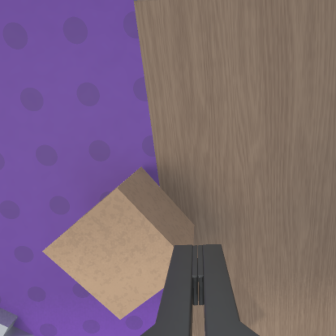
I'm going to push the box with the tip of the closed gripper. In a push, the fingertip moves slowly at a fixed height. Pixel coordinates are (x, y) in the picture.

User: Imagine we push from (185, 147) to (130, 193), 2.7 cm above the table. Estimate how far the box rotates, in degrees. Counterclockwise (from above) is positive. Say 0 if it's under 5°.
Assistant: 31
